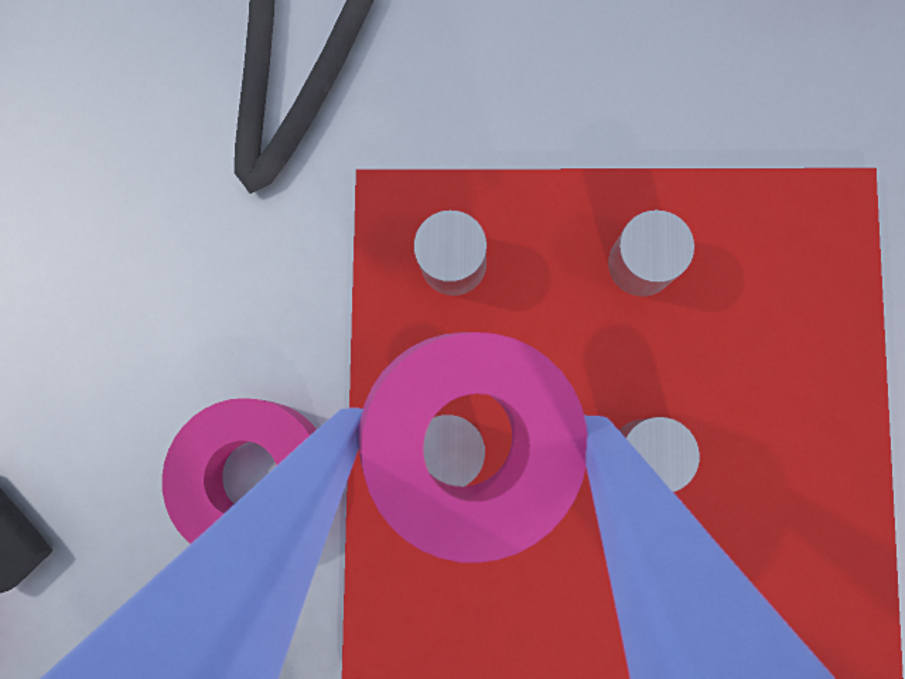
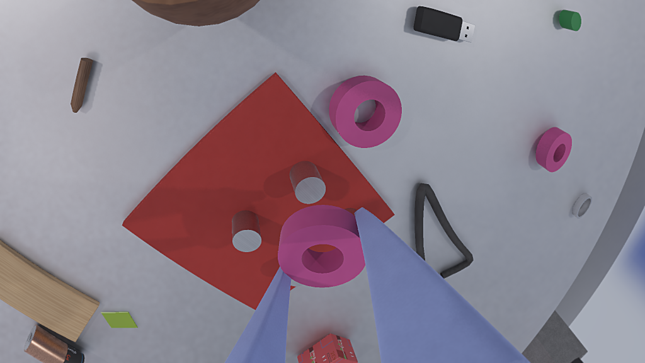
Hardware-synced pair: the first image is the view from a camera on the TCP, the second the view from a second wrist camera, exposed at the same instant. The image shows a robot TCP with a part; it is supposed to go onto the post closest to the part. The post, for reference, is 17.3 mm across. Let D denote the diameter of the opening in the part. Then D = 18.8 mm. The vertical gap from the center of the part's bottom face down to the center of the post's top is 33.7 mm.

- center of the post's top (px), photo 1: [447, 452]
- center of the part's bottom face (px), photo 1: [463, 437]
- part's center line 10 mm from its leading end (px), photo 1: [473, 444]
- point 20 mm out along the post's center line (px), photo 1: [442, 454]
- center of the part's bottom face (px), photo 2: [322, 238]
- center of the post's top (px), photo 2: [310, 190]
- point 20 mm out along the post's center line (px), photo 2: [319, 211]
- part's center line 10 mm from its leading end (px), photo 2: [322, 252]
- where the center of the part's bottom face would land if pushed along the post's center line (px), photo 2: [307, 199]
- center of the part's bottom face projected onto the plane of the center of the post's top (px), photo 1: [468, 437]
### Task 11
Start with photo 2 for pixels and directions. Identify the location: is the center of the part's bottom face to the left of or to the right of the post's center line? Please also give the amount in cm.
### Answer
0.3 cm left
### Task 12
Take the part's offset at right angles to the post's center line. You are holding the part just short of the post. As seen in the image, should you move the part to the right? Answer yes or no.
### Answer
Yes
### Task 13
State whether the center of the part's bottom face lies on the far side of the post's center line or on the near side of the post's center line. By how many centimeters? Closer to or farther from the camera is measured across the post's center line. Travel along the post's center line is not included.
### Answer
0.5 cm to the far side
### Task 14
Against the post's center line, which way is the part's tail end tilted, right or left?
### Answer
left
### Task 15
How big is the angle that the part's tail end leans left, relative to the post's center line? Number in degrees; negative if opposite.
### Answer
13.1
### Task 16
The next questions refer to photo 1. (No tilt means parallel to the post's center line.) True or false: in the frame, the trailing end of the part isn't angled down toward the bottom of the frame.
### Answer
False
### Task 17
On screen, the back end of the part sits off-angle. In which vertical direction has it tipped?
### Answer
Down
